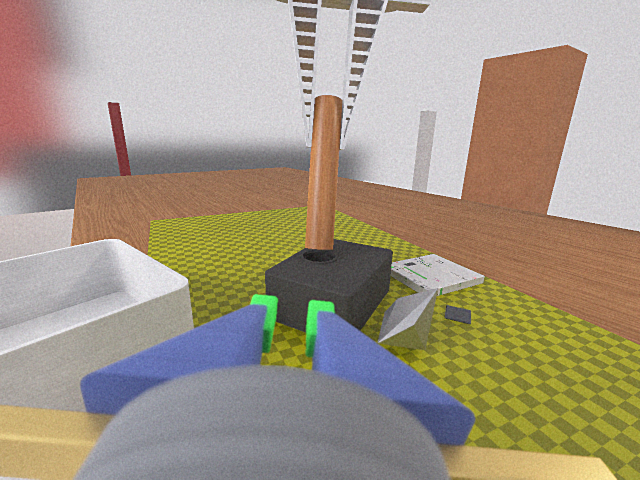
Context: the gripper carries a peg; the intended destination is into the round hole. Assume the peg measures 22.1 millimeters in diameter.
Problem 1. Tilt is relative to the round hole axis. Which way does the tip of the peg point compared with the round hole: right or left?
Left
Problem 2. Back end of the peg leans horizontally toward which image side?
Right
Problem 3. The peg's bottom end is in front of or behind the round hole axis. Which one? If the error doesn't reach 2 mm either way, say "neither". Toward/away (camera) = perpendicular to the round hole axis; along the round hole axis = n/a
neither
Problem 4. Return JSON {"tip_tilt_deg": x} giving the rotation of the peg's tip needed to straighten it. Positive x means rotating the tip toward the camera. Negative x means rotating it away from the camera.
{"tip_tilt_deg": -16.4}
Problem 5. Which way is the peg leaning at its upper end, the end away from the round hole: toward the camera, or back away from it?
Back away from it
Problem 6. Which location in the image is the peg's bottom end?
(318, 248)
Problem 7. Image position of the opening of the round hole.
(319, 255)
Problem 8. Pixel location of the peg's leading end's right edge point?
(332, 249)
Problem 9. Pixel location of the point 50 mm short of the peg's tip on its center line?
(322, 184)
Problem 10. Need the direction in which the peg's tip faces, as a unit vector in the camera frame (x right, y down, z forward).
[-0.06, 1.00, 0.03]
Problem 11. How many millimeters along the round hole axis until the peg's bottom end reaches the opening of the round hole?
6 mm
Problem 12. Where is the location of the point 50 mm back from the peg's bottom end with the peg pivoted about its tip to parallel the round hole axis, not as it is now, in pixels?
(320, 184)
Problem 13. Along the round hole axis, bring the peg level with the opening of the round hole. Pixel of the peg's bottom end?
(318, 255)
